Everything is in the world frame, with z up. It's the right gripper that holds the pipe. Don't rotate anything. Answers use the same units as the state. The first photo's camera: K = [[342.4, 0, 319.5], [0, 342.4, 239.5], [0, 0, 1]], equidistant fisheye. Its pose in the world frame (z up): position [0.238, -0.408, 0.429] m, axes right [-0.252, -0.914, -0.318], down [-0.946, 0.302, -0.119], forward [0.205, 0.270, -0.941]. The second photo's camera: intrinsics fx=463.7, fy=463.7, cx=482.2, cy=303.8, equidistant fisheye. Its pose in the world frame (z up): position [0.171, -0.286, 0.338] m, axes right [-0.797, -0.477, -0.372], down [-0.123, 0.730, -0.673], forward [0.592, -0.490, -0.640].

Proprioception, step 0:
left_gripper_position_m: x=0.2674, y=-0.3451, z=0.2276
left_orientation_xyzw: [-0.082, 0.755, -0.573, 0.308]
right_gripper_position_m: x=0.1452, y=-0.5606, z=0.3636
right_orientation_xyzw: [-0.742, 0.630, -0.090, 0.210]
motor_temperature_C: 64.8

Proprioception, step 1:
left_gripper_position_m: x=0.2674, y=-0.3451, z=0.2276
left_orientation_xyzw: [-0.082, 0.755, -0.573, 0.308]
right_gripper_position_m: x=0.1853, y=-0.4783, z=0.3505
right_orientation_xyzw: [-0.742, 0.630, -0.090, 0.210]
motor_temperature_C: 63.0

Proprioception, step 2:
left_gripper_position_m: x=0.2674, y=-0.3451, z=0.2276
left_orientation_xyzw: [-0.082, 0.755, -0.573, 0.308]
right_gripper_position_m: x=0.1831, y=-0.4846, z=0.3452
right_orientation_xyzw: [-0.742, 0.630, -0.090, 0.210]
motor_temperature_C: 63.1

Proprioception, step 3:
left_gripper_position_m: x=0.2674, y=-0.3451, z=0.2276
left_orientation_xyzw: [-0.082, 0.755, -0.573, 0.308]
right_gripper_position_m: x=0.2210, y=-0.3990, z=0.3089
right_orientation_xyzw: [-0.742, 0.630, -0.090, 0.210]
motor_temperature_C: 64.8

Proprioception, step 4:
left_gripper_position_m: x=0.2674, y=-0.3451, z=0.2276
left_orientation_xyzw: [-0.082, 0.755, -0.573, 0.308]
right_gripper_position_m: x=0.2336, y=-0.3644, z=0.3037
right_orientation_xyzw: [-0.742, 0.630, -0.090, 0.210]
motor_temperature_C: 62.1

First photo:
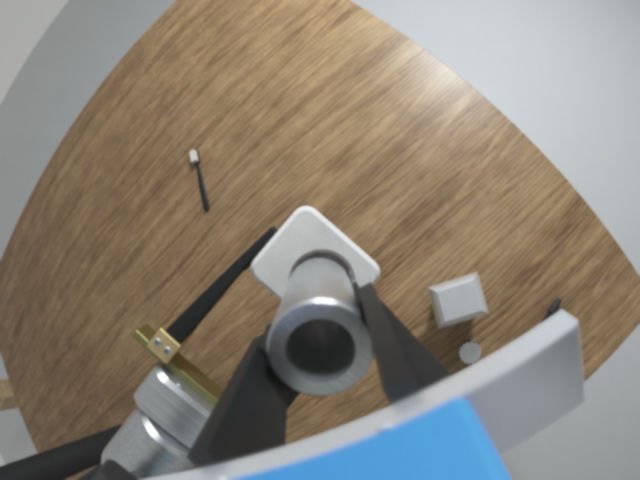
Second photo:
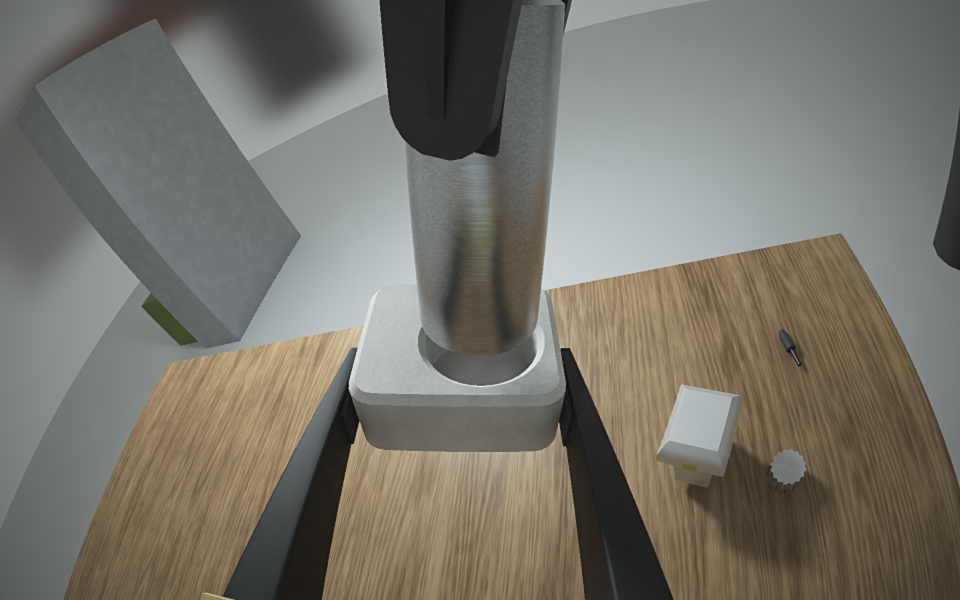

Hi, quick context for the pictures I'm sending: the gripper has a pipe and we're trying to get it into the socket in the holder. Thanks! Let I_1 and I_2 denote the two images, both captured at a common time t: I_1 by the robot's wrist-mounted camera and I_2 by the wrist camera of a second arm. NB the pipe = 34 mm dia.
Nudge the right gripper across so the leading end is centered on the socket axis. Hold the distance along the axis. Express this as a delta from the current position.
x=0.0003, y=-0.0016, z=-0.0003
